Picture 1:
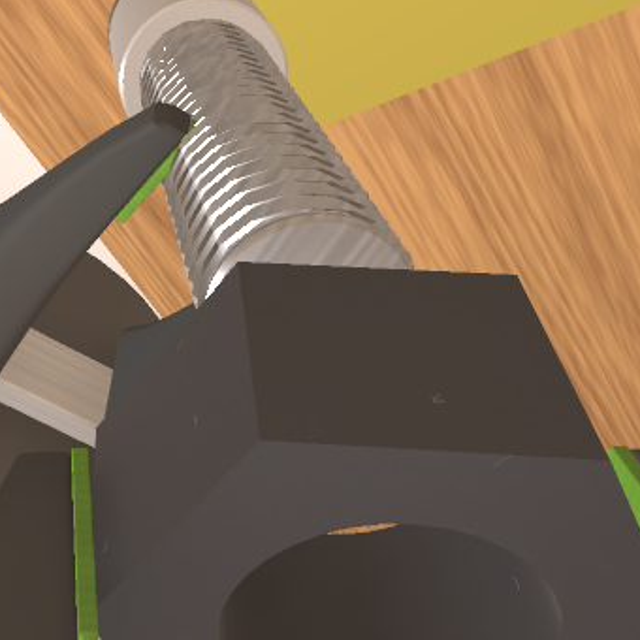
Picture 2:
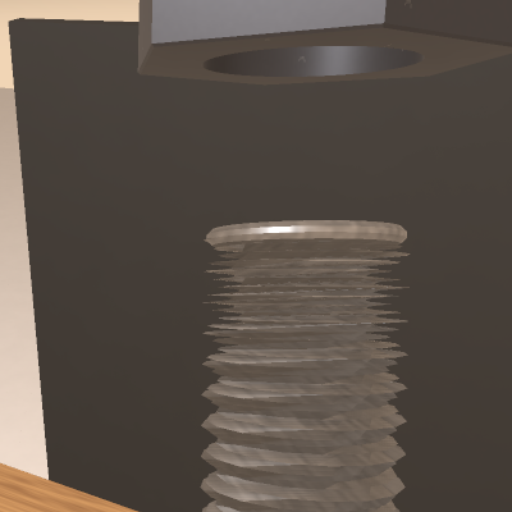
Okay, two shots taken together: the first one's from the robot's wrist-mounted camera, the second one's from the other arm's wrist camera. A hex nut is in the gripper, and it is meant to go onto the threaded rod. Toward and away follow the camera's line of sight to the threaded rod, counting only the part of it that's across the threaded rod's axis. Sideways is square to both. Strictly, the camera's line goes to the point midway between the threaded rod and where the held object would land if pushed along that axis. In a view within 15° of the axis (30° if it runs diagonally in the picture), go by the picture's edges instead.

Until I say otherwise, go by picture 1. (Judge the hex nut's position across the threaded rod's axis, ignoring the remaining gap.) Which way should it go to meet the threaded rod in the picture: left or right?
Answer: Right

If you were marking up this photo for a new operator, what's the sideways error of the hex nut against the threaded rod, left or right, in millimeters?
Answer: Left, 2.3 mm

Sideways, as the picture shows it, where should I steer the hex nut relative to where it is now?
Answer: Further right

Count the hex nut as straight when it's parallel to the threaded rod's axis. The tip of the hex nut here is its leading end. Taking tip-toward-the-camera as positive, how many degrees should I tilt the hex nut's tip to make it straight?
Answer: -5.5 degrees

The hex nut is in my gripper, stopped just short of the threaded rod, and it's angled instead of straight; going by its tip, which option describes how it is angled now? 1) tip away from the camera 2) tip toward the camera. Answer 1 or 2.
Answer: 2

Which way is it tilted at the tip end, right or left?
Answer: right

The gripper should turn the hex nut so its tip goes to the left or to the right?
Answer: So the tip goes to the left.

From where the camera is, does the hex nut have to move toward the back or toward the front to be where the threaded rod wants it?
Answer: front

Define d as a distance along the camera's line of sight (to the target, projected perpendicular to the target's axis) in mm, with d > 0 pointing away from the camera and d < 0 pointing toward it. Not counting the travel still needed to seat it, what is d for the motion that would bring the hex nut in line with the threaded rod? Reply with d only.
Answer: -1.0
